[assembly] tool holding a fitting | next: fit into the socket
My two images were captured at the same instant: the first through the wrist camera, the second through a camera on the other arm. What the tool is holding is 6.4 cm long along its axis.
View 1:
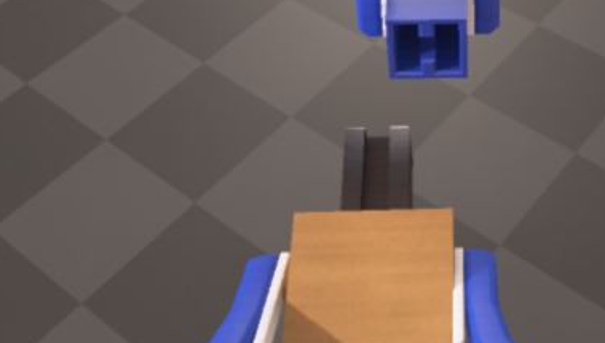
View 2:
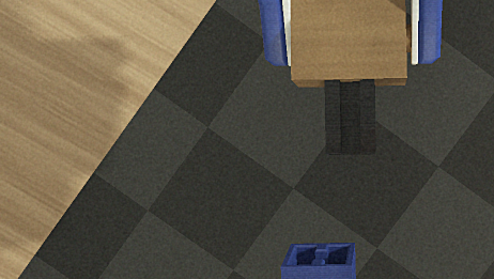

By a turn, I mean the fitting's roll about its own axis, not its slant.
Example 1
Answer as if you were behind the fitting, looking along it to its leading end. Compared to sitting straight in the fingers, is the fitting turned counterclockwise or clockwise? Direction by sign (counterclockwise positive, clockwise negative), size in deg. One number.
0
